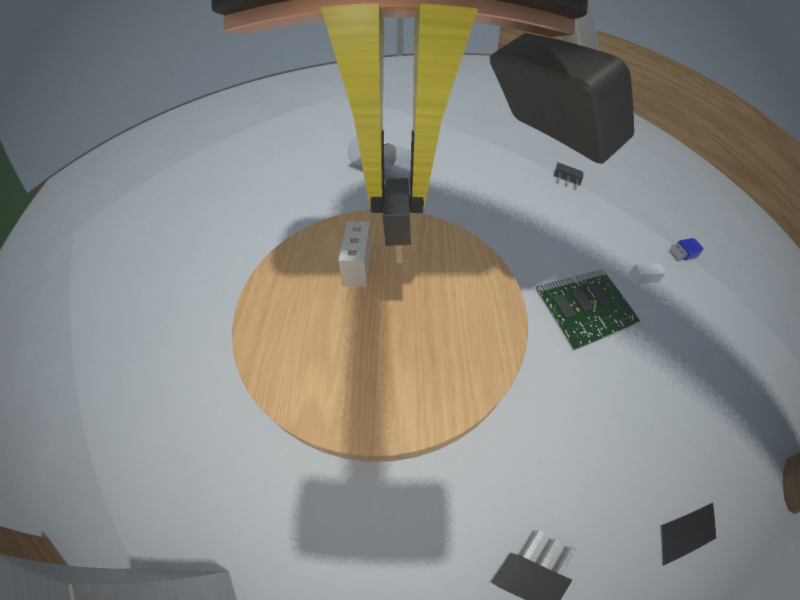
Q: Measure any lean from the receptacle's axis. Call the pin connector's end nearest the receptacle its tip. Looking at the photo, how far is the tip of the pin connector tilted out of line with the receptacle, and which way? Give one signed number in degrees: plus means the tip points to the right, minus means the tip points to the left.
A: 3°

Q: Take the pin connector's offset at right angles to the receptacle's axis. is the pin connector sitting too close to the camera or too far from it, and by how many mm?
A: too close to the camera, 15 mm

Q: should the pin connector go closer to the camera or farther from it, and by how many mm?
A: farther from the camera, 15 mm

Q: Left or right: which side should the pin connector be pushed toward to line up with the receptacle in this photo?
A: left

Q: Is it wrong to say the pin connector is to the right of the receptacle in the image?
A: No

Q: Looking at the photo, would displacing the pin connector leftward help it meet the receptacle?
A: Yes
